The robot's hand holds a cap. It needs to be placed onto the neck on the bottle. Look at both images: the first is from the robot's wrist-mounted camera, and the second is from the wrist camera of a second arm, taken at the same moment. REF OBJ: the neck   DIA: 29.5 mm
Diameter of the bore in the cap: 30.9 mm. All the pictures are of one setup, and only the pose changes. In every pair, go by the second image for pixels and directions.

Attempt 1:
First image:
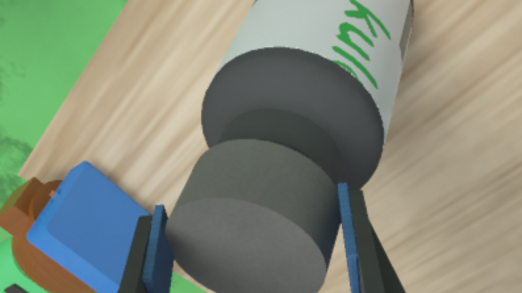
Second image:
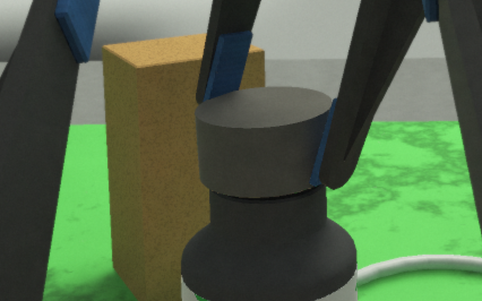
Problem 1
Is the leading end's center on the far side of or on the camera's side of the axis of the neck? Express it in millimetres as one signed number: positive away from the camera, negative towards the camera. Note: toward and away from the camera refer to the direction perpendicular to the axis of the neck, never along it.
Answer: 0.0

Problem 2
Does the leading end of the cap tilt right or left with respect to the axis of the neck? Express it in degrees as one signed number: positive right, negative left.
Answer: 2.2

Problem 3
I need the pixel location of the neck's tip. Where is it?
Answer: (267, 178)

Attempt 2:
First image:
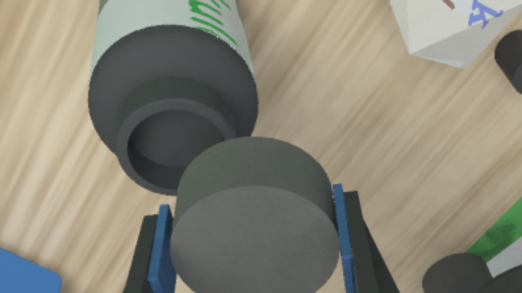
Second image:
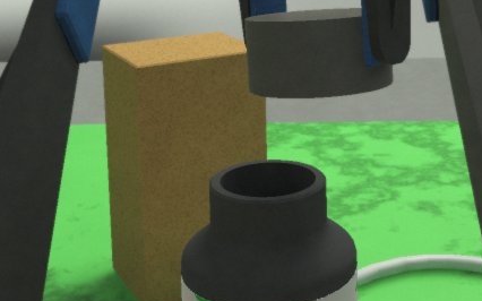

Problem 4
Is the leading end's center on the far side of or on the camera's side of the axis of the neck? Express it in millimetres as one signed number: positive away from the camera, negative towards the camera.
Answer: -10.7

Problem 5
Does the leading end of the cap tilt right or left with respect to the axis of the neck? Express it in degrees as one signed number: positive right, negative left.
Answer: 2.4

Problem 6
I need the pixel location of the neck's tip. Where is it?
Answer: (267, 178)

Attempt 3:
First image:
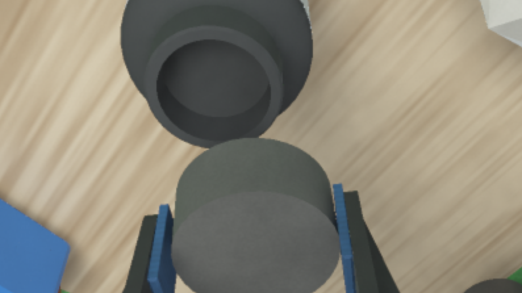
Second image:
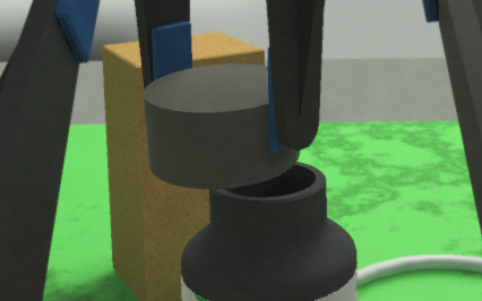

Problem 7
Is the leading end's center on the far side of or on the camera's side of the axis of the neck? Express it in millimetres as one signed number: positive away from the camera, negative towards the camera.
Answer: -18.4

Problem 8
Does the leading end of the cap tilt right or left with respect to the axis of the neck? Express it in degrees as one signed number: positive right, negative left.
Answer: 1.4

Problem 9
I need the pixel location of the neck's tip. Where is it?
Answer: (267, 178)

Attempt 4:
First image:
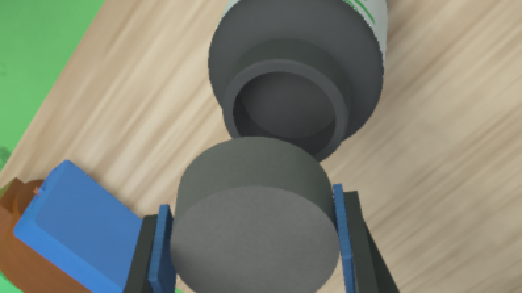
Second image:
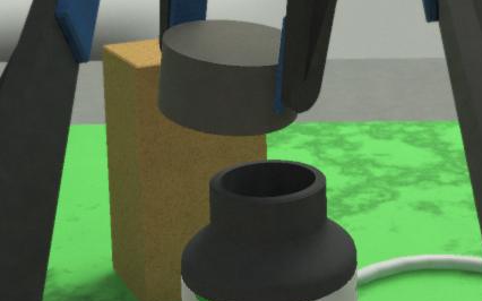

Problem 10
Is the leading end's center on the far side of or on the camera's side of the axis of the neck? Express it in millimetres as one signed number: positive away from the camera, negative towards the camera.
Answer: -2.9

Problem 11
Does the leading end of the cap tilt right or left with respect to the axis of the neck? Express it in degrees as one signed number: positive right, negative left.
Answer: -6.9

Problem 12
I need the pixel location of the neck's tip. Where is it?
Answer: (267, 178)

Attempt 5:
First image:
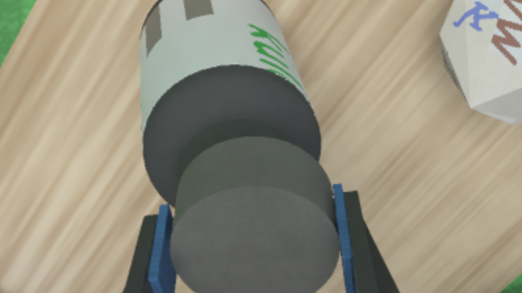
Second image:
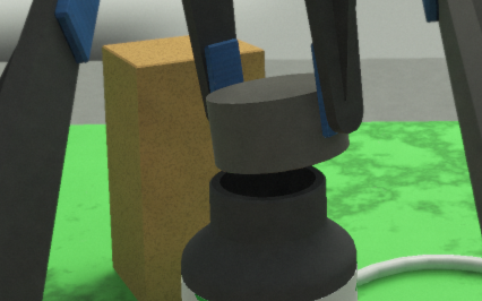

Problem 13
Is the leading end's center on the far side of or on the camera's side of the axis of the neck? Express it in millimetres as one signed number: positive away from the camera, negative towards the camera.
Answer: 0.8

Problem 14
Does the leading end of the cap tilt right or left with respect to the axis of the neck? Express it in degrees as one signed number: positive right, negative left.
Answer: 6.6

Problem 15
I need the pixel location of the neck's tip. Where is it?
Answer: (267, 178)
